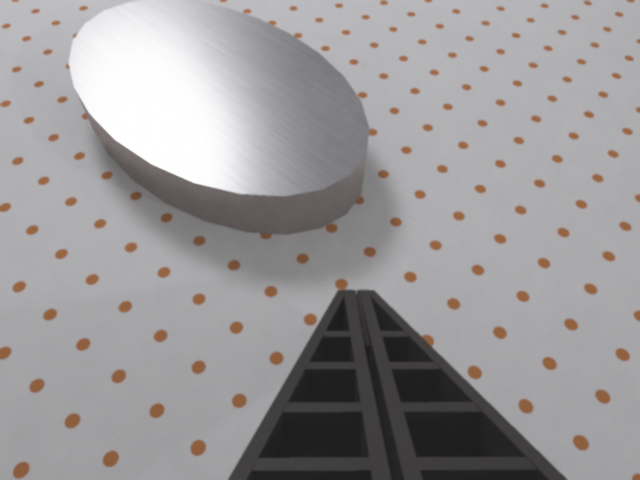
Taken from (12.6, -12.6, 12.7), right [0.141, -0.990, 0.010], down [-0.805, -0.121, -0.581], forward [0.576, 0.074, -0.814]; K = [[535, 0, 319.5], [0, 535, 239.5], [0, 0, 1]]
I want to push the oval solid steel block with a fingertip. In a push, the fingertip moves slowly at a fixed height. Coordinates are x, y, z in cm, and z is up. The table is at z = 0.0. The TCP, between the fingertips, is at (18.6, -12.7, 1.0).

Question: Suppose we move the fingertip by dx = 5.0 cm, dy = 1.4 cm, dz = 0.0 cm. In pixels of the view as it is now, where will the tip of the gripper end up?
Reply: (326, 164)

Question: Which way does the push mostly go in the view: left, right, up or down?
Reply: up

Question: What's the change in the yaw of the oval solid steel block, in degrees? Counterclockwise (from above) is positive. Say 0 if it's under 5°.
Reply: 9
